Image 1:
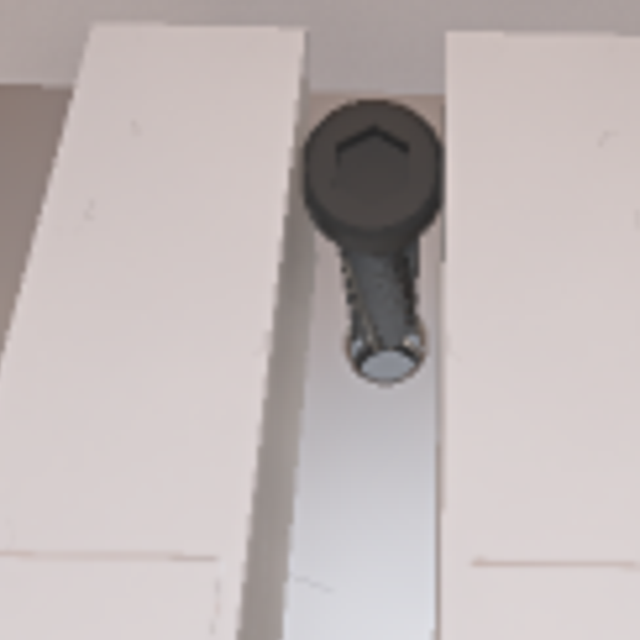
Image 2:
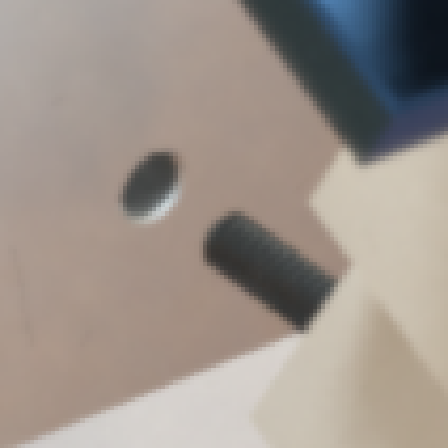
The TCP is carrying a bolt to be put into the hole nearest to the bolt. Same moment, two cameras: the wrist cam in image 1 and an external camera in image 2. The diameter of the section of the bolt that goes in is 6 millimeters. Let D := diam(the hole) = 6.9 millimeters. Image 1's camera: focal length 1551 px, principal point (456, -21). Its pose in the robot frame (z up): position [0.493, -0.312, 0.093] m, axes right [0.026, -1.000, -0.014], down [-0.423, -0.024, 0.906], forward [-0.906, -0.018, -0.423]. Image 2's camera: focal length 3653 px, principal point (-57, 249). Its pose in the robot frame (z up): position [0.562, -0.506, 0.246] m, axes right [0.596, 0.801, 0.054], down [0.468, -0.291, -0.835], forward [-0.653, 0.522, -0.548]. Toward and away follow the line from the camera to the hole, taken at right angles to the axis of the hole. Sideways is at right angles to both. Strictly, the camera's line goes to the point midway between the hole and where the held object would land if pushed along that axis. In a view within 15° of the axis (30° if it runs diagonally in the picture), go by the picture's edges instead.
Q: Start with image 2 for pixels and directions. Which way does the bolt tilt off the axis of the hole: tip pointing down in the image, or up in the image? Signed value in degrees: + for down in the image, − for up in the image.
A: 0
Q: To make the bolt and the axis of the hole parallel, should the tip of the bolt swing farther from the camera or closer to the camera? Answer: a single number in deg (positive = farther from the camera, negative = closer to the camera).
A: 0
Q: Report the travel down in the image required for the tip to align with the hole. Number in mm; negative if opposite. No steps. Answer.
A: 0
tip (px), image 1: (384, 317)
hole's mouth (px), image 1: (386, 341)
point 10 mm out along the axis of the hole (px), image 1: (384, 317)
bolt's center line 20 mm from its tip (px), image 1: (379, 258)
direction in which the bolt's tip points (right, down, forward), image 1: [-0.03, 0.42, 0.91]
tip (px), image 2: (224, 238)
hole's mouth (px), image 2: (153, 187)
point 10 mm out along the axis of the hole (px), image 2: (221, 236)
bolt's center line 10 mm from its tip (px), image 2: (295, 289)
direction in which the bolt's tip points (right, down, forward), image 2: [-0.60, -0.47, 0.65]
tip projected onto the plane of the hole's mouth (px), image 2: (153, 186)
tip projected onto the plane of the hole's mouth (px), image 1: (385, 342)
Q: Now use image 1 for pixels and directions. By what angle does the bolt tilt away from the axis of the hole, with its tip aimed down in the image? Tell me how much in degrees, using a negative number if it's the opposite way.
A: 0
